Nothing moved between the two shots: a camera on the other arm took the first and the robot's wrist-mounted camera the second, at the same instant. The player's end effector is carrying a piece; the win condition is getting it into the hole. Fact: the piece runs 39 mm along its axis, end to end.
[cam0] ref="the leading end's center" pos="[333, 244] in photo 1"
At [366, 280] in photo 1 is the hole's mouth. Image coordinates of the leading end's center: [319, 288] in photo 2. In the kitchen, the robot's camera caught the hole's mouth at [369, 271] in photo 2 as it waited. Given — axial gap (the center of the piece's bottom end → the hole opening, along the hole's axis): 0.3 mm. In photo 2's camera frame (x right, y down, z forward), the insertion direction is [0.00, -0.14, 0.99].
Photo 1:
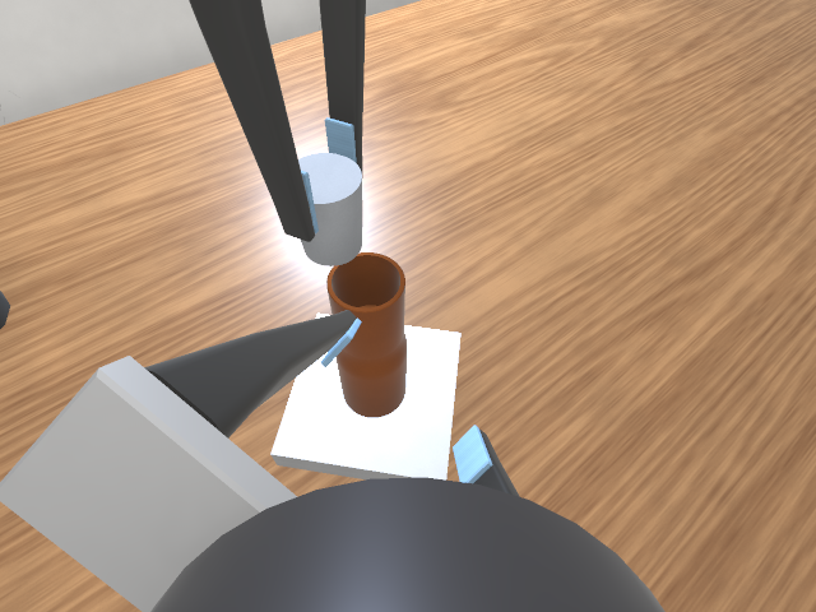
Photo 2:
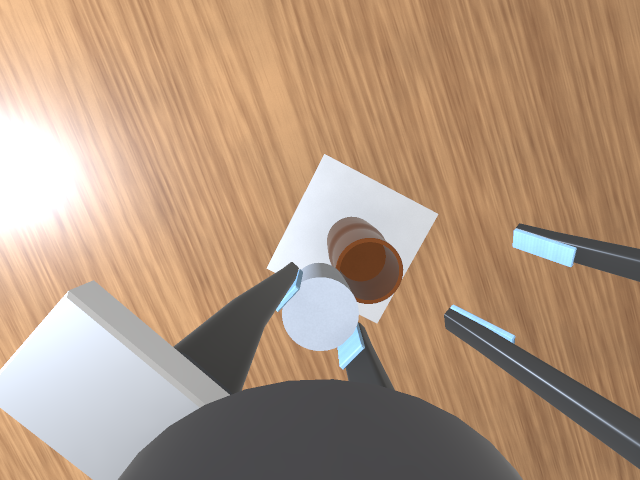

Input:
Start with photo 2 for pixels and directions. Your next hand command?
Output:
Shift the piece 26 mm to the right and 9 mm toward the top of the picture. Then push it straight in.

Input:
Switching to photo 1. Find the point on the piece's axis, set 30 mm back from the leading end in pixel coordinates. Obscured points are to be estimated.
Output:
[325, 193]

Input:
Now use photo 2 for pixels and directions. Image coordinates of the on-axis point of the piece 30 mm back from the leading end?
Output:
[320, 307]

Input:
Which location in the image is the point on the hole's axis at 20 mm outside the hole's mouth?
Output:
[375, 281]

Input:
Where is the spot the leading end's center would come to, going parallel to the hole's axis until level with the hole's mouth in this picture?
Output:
[319, 288]

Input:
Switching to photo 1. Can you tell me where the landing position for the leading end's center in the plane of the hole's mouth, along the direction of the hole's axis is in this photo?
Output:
[333, 244]
